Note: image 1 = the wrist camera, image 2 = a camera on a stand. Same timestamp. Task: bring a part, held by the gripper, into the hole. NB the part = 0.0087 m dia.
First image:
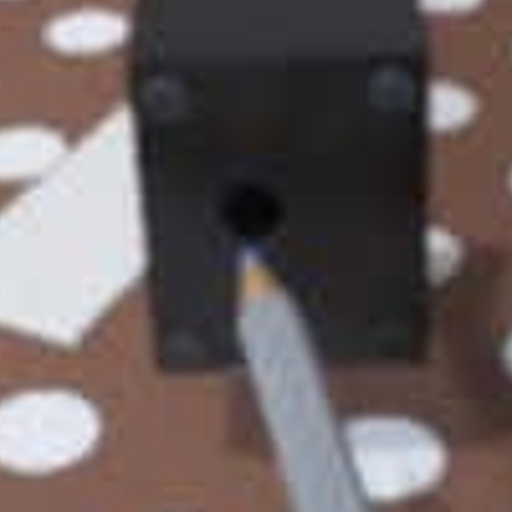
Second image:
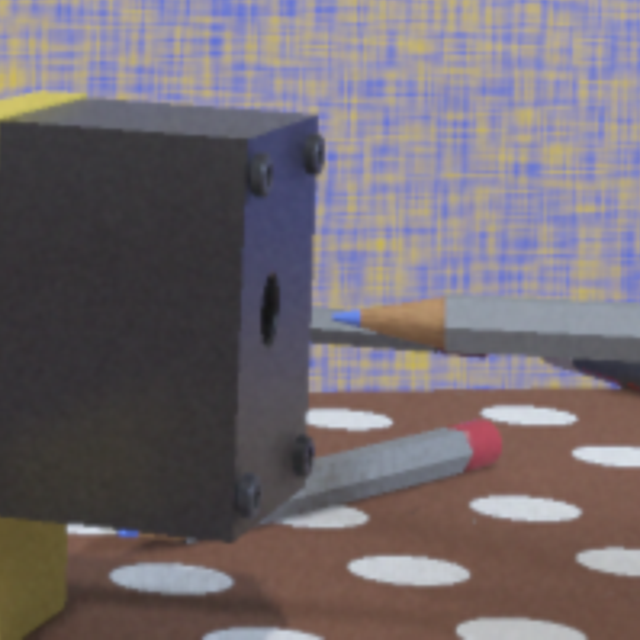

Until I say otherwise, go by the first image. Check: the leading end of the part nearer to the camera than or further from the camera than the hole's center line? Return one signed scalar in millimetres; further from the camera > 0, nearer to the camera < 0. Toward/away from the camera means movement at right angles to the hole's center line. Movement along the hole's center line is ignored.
0.1
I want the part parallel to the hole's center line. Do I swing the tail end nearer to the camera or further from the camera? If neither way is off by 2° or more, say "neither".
neither
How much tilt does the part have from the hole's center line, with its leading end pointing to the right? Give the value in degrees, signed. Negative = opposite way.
-11
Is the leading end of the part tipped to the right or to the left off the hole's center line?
Left
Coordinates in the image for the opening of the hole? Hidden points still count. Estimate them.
[253, 214]
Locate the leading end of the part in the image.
[247, 252]
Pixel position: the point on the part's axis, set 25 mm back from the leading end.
[283, 358]
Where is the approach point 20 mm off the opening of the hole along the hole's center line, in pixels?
[252, 296]
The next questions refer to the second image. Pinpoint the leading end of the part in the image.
[332, 317]
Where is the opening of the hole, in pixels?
[270, 310]
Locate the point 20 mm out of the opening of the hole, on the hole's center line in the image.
[405, 322]
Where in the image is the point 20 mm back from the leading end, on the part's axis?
[472, 324]
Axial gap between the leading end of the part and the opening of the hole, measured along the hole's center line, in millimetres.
9.5 mm
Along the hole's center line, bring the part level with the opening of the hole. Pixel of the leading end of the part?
[268, 311]
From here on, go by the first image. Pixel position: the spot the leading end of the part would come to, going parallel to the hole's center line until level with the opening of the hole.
[248, 215]
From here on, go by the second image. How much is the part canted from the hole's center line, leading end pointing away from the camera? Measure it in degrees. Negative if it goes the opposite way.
-11
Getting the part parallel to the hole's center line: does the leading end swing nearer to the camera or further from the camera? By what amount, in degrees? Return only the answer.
11° further
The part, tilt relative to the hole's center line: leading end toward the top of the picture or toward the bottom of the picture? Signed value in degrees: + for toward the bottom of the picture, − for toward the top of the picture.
2
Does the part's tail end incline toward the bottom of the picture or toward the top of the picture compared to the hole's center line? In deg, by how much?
2° up
